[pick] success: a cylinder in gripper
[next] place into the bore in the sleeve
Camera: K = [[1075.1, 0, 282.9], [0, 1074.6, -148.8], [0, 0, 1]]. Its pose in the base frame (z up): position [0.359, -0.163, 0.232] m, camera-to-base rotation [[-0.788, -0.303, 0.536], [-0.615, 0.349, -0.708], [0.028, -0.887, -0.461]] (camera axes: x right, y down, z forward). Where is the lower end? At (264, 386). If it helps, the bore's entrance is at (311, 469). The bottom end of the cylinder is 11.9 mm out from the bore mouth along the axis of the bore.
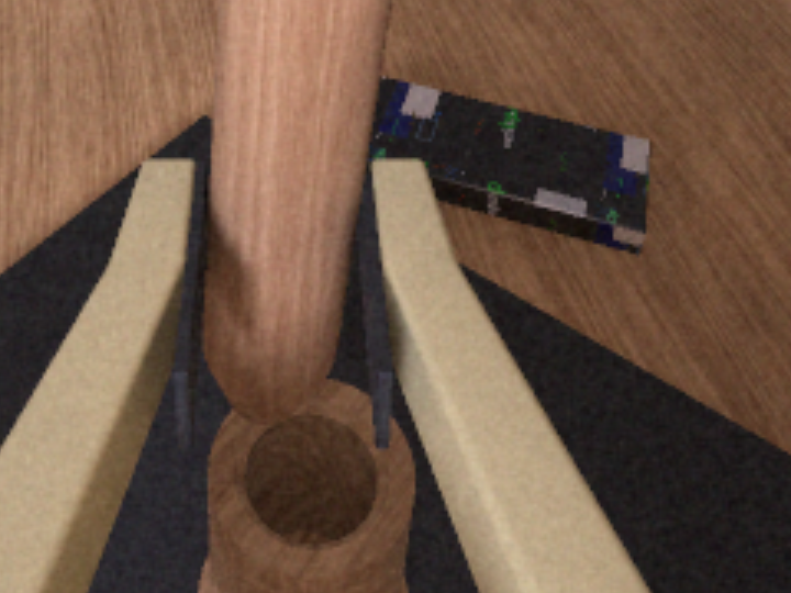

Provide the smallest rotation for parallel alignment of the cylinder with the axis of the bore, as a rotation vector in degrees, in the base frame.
[2, 5, 0]
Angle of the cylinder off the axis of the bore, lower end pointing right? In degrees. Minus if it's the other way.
-3
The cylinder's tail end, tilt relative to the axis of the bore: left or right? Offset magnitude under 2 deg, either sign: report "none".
Right
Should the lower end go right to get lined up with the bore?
Yes
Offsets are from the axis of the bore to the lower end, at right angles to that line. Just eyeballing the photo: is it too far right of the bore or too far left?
It's too far left.
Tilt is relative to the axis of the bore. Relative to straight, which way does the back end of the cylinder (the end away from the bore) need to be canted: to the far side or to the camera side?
Far side
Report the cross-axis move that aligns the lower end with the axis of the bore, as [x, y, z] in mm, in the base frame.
[-9.6, -0.3, 0.0]
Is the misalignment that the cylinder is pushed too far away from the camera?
Yes
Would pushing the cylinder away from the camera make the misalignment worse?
Yes
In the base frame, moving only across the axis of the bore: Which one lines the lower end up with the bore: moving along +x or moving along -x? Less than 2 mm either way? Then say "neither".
-x
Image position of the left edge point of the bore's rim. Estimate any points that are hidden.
(245, 464)
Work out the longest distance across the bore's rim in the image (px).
135 px
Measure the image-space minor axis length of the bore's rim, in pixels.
128 px
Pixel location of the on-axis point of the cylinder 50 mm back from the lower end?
(287, 169)
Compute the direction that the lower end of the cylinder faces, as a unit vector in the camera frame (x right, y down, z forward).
[-0.07, 0.84, 0.53]
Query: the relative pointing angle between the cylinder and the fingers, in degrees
82 deg
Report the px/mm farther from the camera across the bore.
6.1
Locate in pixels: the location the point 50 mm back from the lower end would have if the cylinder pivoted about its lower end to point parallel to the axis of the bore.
(272, 145)
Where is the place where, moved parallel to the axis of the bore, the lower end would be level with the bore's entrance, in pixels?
(263, 434)
